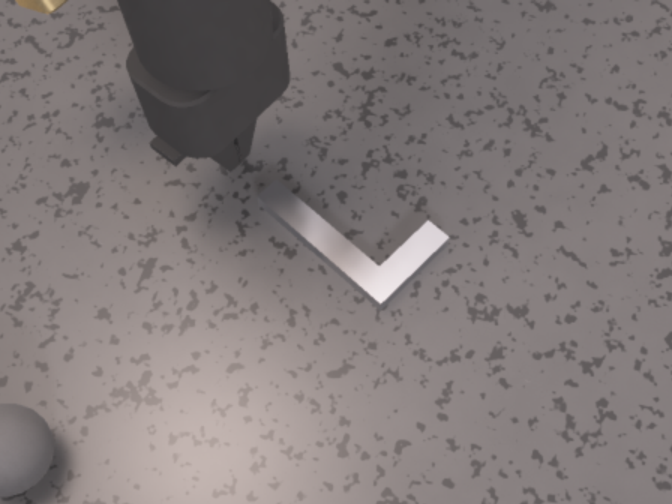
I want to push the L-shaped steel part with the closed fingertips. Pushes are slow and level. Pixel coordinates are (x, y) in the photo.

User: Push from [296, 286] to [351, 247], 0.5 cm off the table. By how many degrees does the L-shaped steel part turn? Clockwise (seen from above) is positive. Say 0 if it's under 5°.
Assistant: 0
